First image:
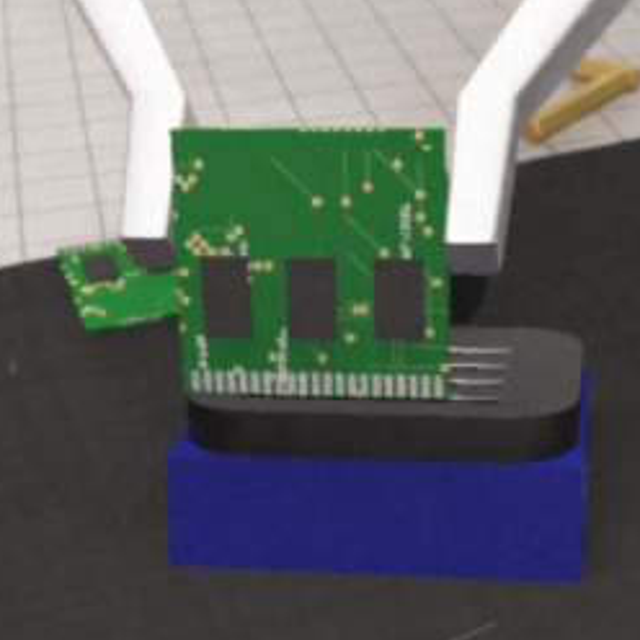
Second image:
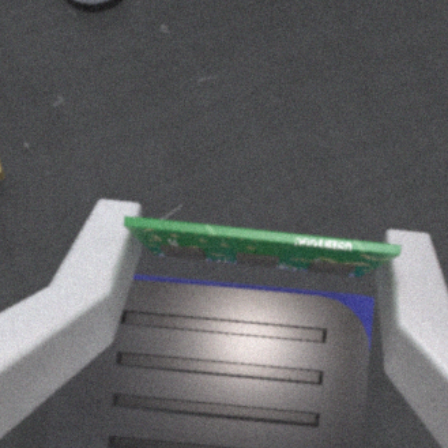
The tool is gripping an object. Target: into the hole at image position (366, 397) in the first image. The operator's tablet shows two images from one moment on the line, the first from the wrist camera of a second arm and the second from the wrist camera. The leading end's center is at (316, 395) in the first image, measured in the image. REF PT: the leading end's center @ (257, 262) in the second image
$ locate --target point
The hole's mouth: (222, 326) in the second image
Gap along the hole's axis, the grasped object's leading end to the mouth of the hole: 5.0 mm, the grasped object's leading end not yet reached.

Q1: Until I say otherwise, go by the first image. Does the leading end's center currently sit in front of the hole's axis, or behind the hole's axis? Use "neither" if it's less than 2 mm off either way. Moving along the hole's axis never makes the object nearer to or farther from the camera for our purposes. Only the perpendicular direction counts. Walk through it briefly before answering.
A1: Leading end at (316, 395), hole at (366, 397)
Gap along the axis ≈ 5.0 mm
Pushed straight in, it lands at (316, 423)
Its miss has a component of 25.2 px toward the viewer
Scale that way ≈ 1.96 px/mm
Offset = 25.2 / 1.96 = 12.9 mm
=> in front
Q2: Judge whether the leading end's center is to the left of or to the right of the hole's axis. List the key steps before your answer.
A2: Leading end at (316, 395), hole at (366, 397)
Gap along the axis ≈ 5.0 mm
Pushed straight in, it lands at (316, 423)
Its miss has a component of 50.6 px to the left
Scale that way ≈ 5.97 px/mm
Offset = 50.6 / 5.97 = 8.5 mm
=> left
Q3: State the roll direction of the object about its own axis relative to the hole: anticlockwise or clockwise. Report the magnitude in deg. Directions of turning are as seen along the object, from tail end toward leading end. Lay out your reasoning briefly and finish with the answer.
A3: Across its leading end, its midline runs from (187, 391) to (447, 398)
Matched to the hole, that would run from (187, 392) to (447, 397)
So it's rolled about 1° clockwise
=> 1 degree clockwise
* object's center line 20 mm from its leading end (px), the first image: (311, 276)
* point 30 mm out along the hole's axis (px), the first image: (362, 225)
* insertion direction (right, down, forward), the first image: [0.03, 0.95, 0.32]
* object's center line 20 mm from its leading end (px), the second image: (259, 252)
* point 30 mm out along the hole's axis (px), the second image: (217, 323)
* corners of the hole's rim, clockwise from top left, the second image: (122, 311), (325, 330), (324, 341), (120, 322)
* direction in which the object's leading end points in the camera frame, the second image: [0.02, 0.06, 1.00]
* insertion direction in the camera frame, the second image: [0.03, 0.06, 1.00]
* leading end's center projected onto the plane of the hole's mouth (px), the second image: (257, 264)
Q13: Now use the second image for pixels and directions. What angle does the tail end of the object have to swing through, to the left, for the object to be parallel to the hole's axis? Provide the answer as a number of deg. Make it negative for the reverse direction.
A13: 0
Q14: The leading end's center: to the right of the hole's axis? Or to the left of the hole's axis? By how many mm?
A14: 7.5 mm right
